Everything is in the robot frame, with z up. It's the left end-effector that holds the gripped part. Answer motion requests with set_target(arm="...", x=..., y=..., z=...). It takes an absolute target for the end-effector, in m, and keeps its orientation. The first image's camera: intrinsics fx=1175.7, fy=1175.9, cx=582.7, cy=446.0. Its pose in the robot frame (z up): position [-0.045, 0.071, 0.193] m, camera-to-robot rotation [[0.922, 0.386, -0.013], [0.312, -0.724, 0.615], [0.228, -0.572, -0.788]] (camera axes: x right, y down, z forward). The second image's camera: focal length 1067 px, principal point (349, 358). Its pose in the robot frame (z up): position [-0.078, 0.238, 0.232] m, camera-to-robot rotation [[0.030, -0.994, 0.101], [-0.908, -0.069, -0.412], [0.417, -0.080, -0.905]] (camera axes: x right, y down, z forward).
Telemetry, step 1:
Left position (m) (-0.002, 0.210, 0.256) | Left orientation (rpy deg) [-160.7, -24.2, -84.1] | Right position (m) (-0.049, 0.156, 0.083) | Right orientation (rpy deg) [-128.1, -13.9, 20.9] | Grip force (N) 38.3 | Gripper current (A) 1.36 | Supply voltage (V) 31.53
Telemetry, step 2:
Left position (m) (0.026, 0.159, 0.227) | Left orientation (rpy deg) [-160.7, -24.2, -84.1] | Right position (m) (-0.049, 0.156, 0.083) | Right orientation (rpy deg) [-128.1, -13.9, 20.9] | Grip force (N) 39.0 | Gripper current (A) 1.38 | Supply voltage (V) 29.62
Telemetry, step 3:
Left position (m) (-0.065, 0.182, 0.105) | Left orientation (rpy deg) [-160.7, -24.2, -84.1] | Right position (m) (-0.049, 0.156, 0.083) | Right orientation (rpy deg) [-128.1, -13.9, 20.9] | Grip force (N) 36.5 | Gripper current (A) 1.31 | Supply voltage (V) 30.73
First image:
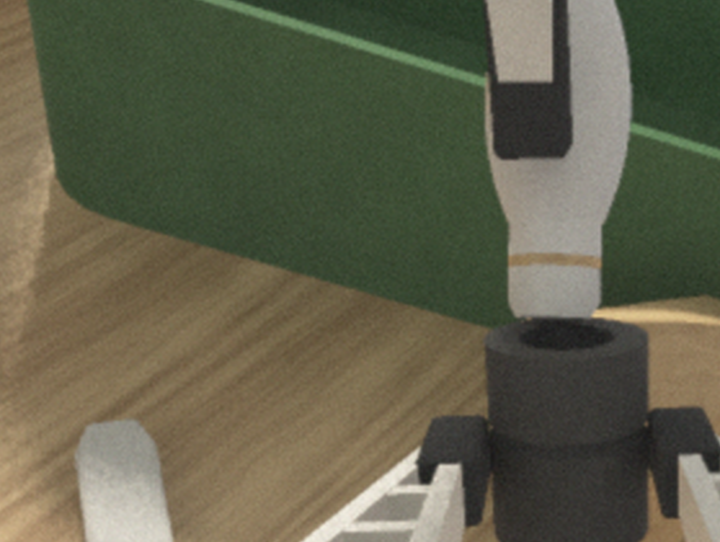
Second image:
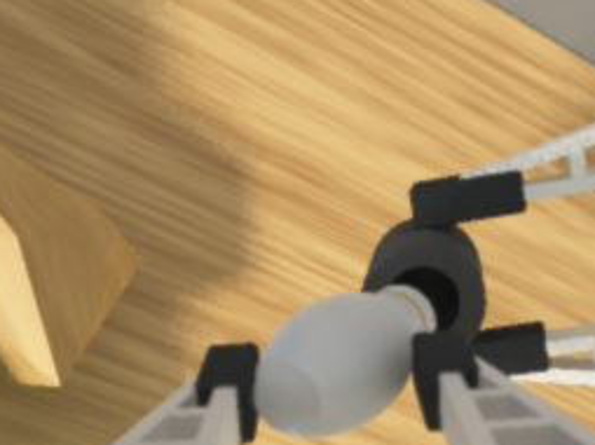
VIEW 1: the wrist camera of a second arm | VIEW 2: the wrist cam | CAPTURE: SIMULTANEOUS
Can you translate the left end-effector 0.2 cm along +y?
set_target(arm="left", x=-0.065, y=0.184, z=0.105)
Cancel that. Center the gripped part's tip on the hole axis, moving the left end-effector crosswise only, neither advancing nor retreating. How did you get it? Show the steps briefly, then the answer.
Now at (-0.065, 0.182, 0.105)
Move by (0.002, -0.002, 0.002)
x: -0.065 + 0.002 = -0.063
y: 0.182 - 0.002 = 0.180
z: 0.105 + 0.002 = 0.107
=> set_target(arm="left", x=-0.063, y=0.180, z=0.107)
